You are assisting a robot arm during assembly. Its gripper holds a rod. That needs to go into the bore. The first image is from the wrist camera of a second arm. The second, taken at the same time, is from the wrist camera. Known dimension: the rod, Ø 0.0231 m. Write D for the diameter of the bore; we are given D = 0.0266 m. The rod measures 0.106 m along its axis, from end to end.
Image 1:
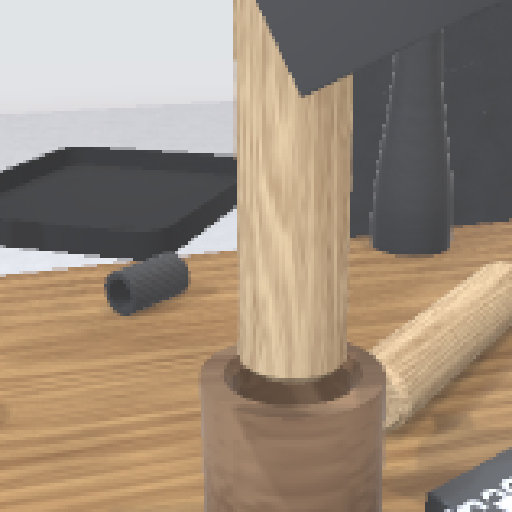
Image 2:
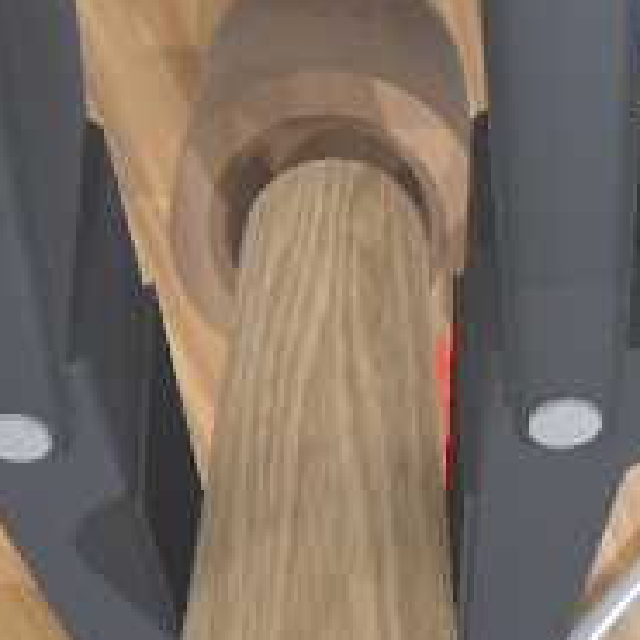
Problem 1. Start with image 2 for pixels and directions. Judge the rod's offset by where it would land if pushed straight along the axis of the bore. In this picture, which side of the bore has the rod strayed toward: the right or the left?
It has strayed toward the right.
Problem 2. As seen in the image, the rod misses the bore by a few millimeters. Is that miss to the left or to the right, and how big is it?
To the right, 1.0 mm
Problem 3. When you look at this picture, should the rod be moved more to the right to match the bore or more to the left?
left
